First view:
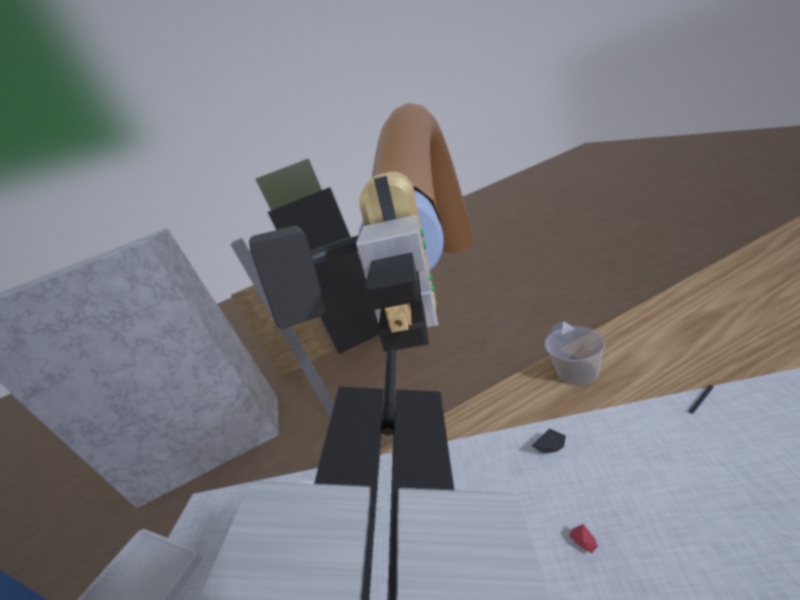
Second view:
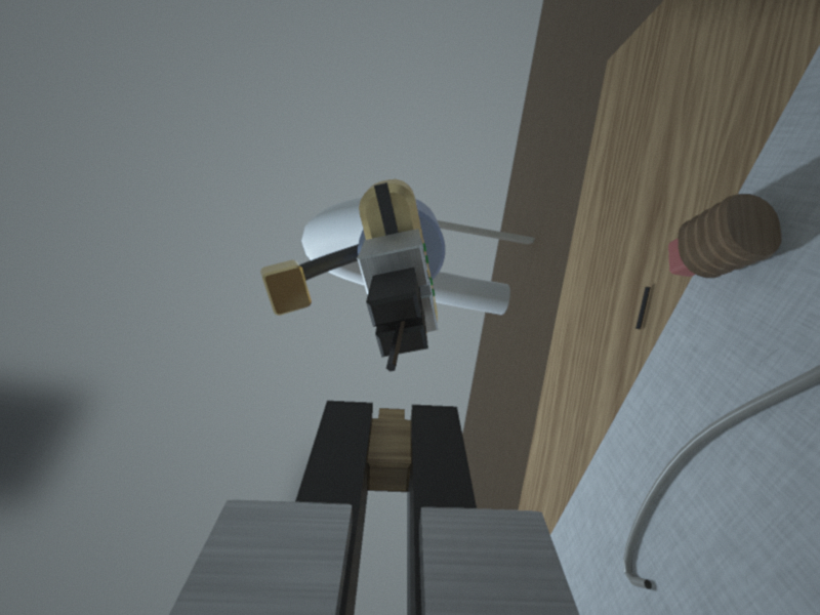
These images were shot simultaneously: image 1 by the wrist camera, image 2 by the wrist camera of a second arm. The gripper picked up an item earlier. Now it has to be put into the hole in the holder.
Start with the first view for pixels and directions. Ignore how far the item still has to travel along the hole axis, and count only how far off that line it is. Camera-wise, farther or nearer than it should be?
Nearer

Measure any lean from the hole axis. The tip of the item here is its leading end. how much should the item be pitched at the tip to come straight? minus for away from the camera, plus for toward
-4.8°

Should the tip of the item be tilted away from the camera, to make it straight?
Yes

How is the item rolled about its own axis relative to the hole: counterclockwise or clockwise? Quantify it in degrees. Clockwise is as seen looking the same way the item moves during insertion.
18.0° clockwise

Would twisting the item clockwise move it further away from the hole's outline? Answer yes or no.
Yes
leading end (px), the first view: [391, 352]
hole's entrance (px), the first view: [397, 323]
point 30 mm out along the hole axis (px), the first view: [396, 361]
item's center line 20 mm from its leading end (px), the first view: [389, 387]
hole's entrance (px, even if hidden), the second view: [391, 416]
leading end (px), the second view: [390, 367]
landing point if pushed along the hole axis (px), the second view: [387, 411]
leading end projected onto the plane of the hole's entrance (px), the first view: [393, 322]
